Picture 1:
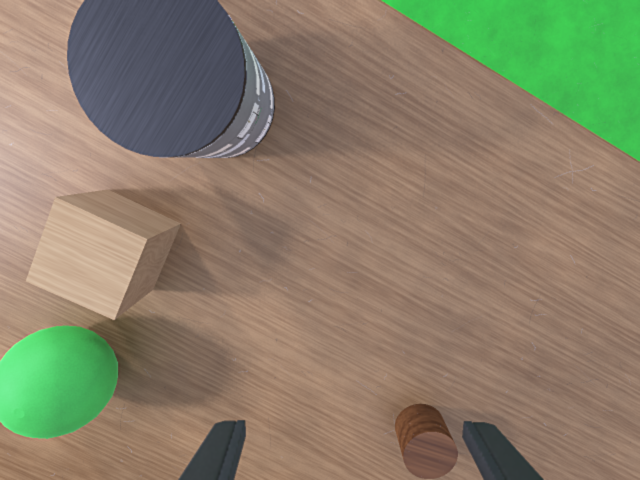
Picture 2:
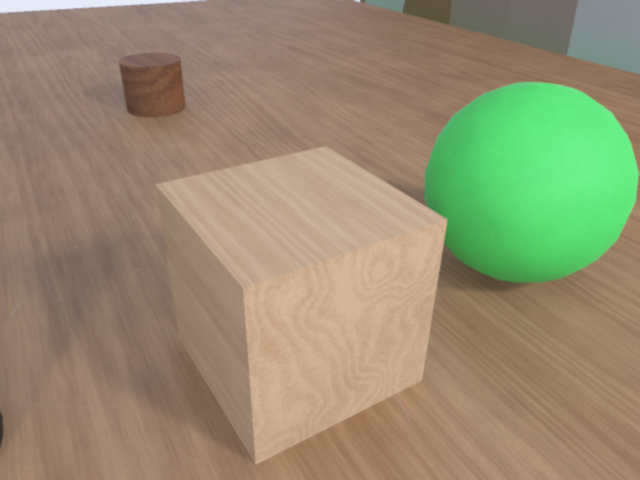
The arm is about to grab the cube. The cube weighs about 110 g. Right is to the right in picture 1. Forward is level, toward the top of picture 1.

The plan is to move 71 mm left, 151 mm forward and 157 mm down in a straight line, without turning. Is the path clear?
No
